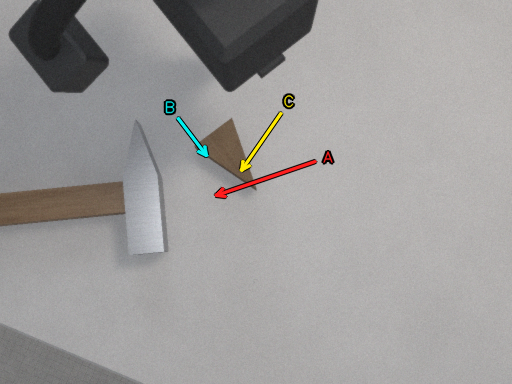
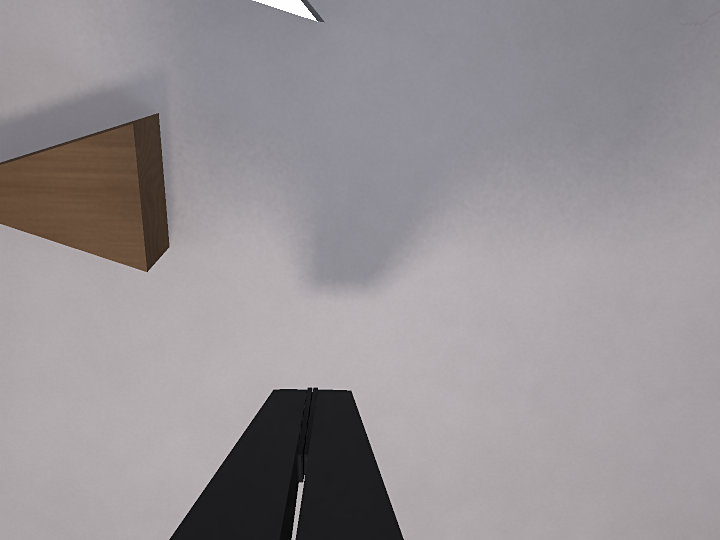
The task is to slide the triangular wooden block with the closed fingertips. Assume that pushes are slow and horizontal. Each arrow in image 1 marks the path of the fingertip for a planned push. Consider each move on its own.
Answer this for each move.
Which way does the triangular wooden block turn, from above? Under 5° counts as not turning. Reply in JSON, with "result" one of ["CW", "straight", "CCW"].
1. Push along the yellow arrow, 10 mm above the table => {"result": "CW"}
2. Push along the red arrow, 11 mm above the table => {"result": "CW"}
